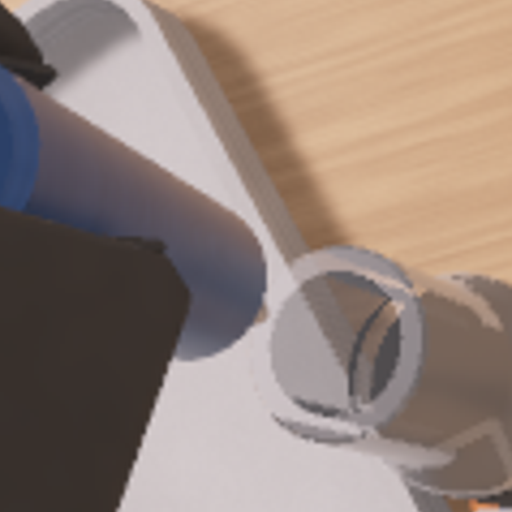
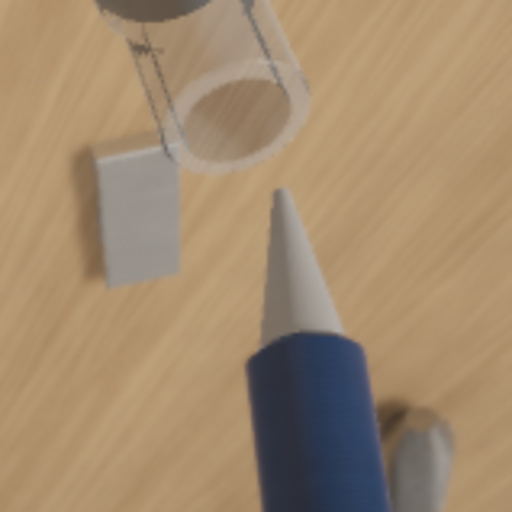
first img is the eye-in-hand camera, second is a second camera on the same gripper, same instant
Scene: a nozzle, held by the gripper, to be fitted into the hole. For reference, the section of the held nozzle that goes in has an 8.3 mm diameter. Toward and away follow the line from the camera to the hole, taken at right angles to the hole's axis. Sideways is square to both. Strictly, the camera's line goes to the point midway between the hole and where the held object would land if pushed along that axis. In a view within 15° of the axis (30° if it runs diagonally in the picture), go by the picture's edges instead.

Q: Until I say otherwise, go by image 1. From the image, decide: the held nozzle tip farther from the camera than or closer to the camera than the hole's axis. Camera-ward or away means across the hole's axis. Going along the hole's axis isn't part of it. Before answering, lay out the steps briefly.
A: Image 1: tip at [258, 313], hole at [334, 343]
Image 2: tip at [280, 192], hole at [236, 121]
Let g be the gap along the axis, d the offset away from image 1's camera, and s the offset downward in image 1
s ≈ -0.4 mm
In image 1 it looks 6.2 mm out along the axis: 0.46 g + 0.89 d = 6.2
In image 2 it looks 8.2 mm out along the axis: 0.74 g - 0.18 d - 0.65 s = 8.2
Solving: g = 11.0 mm, d = 1.3 mm
=> Farther

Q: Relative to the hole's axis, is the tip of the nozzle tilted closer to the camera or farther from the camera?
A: Farther
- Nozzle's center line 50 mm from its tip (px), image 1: [24, 200]
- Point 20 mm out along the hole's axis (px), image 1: [214, 305]
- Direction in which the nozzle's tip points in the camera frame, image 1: [0.22, 0.22, 0.95]
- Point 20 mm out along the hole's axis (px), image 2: [294, 266]
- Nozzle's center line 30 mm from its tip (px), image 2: [320, 477]
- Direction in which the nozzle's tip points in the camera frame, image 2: [-0.03, -0.91, 0.41]
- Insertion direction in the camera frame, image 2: [-0.18, -0.81, 0.55]
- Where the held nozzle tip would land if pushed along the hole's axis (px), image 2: [249, 116]
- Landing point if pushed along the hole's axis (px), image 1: [321, 333]

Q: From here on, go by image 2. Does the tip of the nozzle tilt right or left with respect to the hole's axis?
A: Right
